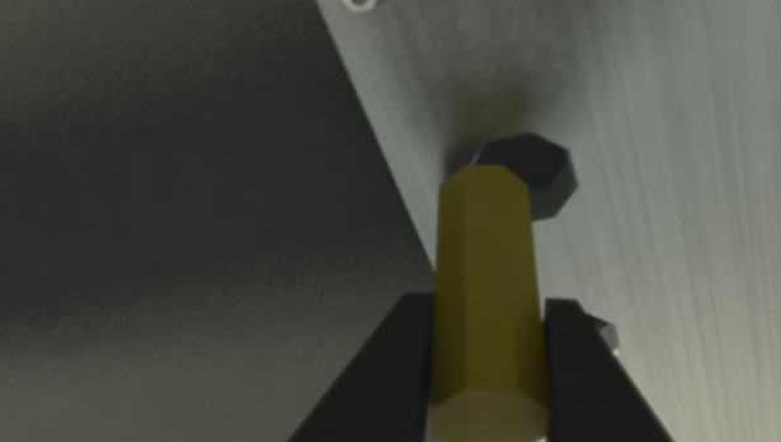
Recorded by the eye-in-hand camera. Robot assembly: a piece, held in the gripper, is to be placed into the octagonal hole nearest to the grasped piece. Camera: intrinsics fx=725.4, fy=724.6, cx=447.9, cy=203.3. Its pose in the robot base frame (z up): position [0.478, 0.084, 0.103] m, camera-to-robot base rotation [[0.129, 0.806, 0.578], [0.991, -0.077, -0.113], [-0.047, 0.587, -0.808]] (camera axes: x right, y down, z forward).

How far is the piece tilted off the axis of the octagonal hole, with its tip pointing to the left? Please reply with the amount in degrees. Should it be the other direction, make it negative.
1
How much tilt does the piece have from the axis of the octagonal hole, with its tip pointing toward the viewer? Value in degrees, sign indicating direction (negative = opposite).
6
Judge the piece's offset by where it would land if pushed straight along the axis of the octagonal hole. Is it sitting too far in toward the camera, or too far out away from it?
Too far out away from it
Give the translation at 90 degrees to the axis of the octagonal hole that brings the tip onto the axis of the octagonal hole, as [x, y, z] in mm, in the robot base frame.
[-0.6, 5.1, 0.0]
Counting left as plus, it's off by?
5.1 mm
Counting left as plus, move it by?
-5.1 mm
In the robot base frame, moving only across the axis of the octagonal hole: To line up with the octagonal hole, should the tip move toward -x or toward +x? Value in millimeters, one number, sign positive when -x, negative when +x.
0.6
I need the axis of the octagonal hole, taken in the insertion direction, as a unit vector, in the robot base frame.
[0.00, 0.00, -1.00]
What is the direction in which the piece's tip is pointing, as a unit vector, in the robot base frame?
[-0.11, -0.02, -0.99]
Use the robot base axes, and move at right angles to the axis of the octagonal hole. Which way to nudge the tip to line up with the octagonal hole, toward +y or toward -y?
+y
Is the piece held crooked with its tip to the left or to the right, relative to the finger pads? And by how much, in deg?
left, 3 degrees
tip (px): (482, 199)
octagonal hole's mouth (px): (520, 180)
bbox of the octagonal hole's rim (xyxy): [469, 136, 572, 221]
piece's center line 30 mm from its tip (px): (488, 397)
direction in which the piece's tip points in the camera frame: [0.01, -0.67, 0.74]
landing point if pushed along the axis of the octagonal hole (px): (483, 187)
